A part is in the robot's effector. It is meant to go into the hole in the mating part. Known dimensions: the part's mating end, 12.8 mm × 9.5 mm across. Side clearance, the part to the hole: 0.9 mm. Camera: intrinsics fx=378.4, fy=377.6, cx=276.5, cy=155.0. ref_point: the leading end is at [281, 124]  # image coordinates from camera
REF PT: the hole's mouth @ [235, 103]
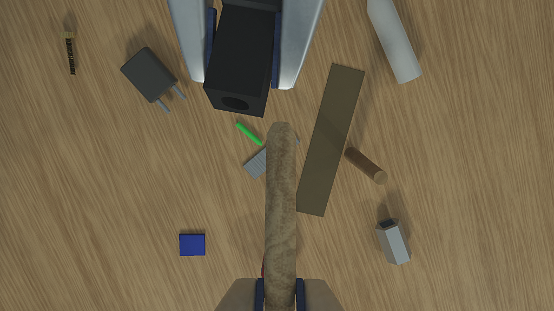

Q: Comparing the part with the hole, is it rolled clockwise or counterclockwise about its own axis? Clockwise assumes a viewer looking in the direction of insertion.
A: counterclockwise
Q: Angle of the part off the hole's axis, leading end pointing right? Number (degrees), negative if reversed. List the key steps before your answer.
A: Leading end at [281, 124]
50 mm back along its center line: [280, 277]
If it were straight, that would be at [251, 274]
The difference has a component of 28.7 px right
At about 3.15 px/mm, that's 28.7 / 3.15 = 9.1 mm
Its tail end leans asin(9.1 / 50) = 10° that way, so its leading end points left
So: -10
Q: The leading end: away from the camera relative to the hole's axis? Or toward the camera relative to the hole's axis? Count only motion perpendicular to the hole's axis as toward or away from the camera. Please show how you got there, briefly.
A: Leading end at [281, 124], hole at [235, 103]
Gap along the axis ≈ 11.8 mm
Pushed straight in, it lands at [288, 92]
Its miss has a component of 22.6 px toward the camera
Scale that way ≈ 0.87 px/mm
Offset = 22.6 / 0.87 = 26.0 mm
So: toward
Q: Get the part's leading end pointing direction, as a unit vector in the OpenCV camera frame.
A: [0.01, -0.98, 0.19]
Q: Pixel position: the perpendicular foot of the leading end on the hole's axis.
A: [228, 131]
